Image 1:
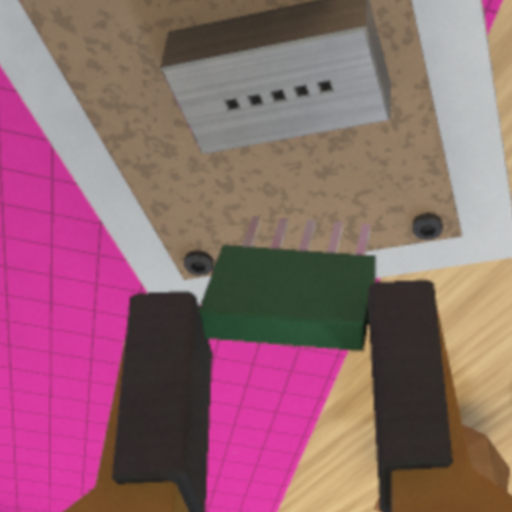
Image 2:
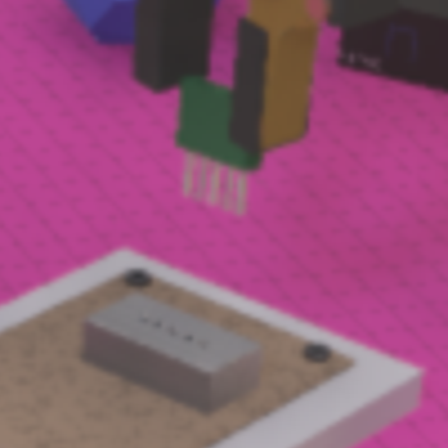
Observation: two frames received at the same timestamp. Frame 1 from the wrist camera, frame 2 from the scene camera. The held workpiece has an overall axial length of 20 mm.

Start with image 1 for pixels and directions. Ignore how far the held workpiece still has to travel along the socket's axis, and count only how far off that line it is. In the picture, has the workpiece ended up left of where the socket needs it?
No
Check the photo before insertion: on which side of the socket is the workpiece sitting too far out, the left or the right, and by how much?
The right, 5.8 mm
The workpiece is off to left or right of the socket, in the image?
Right
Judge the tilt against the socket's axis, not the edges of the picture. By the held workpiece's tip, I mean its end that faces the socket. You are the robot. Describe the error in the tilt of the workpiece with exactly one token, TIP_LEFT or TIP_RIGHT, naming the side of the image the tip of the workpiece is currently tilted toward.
TIP_RIGHT
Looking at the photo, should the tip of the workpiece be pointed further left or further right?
It should be pointed further left.
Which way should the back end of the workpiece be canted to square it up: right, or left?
It should be canted right.
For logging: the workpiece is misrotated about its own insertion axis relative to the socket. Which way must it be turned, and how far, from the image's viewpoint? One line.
counterclockwise 12 degrees
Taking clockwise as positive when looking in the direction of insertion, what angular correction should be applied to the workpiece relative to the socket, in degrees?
-12°
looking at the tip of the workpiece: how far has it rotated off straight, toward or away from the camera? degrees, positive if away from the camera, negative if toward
+7°
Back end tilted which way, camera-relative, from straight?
Toward the camera.
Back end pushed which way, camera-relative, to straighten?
Away from the camera.
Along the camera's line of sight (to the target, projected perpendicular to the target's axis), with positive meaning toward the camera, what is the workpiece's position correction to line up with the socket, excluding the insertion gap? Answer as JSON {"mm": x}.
{"mm": -2.3}
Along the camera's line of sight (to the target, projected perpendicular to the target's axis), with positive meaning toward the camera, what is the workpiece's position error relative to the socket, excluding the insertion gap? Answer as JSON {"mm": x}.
{"mm": 2.3}
